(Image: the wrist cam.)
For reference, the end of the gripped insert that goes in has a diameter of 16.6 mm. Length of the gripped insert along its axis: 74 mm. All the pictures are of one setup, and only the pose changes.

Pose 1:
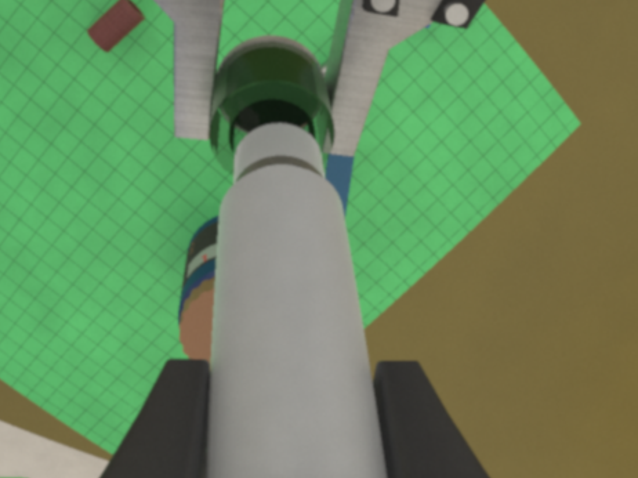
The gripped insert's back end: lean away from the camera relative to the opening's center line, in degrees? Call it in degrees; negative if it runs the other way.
0
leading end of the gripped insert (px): (277, 159)
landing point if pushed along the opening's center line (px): (277, 146)

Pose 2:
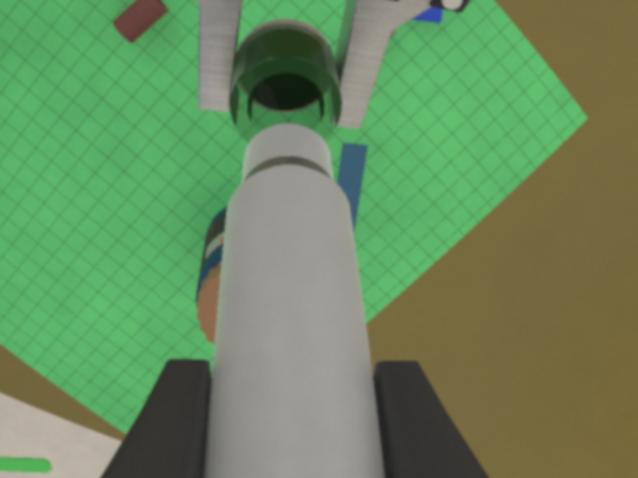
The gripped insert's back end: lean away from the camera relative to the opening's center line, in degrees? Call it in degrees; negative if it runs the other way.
0
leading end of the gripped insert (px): (287, 159)
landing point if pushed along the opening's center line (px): (285, 107)

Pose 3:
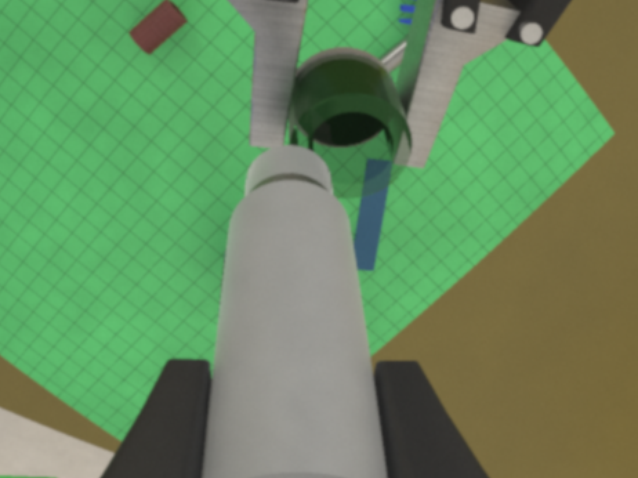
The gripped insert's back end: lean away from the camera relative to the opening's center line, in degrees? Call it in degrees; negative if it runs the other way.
-5
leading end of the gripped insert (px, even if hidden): (288, 181)
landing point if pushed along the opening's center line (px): (288, 168)

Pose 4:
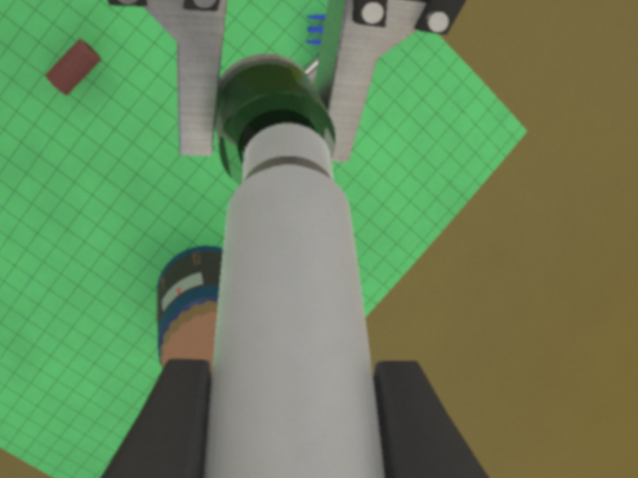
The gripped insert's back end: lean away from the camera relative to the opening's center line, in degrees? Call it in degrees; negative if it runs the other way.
1
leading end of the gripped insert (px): (287, 159)
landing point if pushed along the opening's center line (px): (278, 134)

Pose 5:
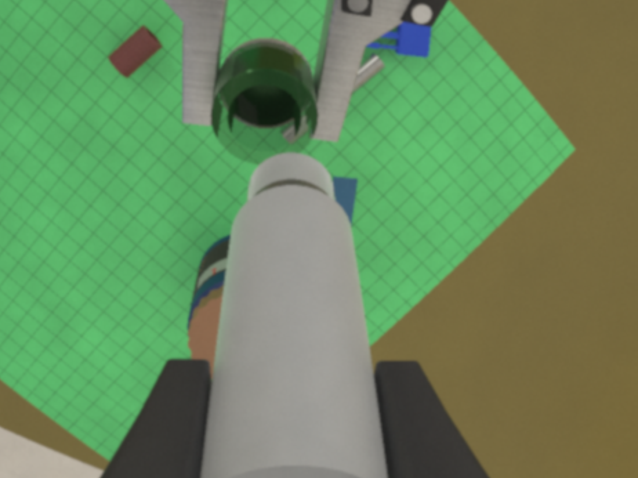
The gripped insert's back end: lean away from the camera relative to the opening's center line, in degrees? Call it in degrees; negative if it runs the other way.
-3
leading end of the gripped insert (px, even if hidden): (290, 189)
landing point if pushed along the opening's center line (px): (288, 130)

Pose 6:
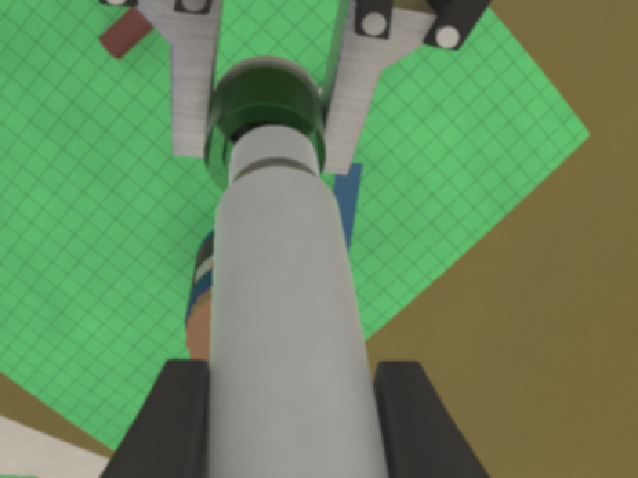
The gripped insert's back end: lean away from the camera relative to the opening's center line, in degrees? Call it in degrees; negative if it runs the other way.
0
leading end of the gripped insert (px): (273, 161)
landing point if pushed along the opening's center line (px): (273, 147)

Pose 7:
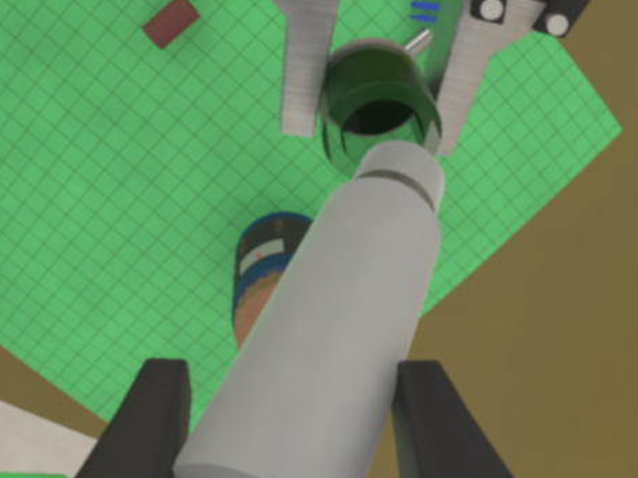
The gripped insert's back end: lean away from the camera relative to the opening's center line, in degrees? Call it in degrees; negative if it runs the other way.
-9
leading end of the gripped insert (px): (402, 177)
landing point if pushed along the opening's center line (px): (394, 147)

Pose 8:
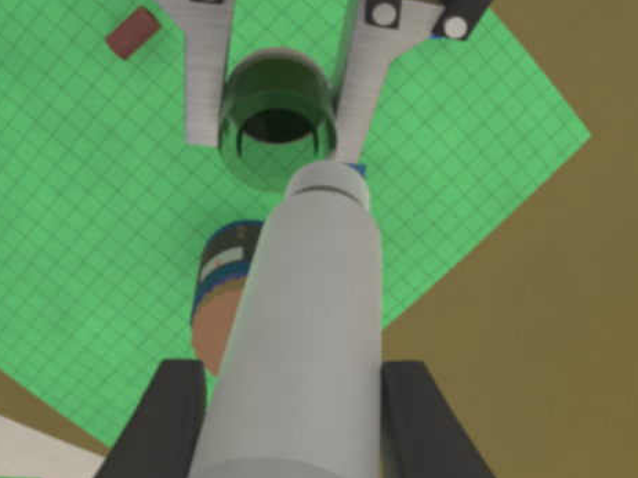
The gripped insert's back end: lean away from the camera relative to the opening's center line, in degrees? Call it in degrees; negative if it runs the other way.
-9
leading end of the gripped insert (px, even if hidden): (327, 197)
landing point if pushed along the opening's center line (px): (324, 169)
